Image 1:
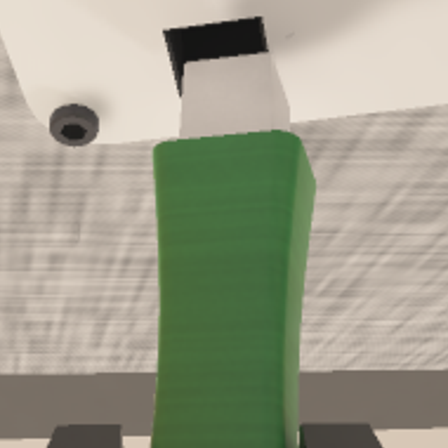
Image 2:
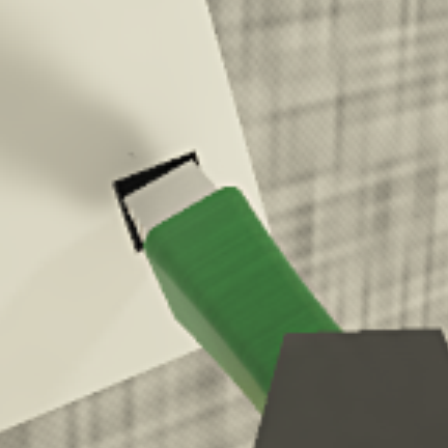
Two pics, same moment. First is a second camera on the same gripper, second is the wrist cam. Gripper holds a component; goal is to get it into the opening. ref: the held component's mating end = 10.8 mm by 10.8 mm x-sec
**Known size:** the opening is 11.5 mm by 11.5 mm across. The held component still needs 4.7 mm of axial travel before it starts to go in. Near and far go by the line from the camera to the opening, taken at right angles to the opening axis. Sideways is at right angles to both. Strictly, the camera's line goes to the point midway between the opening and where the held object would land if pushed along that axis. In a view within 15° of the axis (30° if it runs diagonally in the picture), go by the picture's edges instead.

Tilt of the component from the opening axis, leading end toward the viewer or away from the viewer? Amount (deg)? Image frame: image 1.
Toward, 8°
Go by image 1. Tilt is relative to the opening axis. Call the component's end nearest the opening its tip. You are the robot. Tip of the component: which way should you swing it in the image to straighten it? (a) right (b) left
b
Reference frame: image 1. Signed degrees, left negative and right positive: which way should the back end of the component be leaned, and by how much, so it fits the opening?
+4°
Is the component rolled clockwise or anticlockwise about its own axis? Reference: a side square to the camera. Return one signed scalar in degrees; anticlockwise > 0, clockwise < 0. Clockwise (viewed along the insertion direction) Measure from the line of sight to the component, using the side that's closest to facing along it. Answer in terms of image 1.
+14
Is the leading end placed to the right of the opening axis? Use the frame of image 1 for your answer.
Yes
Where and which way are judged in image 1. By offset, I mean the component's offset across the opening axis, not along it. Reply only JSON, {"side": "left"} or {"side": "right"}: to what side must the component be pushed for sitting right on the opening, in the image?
{"side": "left"}
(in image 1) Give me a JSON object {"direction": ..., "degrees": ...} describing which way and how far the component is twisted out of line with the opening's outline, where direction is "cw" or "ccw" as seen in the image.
{"direction": "ccw", "degrees": 5}
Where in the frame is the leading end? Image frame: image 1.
[237, 82]
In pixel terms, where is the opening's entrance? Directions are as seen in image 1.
[219, 58]
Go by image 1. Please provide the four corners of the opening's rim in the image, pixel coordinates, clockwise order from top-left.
[167, 32], [258, 19], [270, 84], [183, 95]
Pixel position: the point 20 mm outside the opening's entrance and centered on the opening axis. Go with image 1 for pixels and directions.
[225, 178]
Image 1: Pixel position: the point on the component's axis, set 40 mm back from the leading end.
[227, 390]
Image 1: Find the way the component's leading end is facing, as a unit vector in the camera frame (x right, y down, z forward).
[0.11, -0.79, 0.61]
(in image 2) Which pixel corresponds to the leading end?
[169, 206]
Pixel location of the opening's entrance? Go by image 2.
[165, 202]
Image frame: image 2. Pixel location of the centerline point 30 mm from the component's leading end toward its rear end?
[270, 334]
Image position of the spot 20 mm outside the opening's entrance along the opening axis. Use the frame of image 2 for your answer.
[203, 277]
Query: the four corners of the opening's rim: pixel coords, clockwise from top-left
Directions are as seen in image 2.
[116, 184], [192, 154], [212, 220], [138, 249]
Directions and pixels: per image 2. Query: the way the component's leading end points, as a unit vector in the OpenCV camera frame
[-0.45, -0.37, 0.81]
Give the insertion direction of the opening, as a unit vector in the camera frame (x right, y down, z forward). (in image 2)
[-0.31, -0.34, 0.89]
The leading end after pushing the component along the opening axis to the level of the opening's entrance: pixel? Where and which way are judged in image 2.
[160, 190]
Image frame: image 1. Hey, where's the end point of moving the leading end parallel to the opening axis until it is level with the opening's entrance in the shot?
[236, 55]
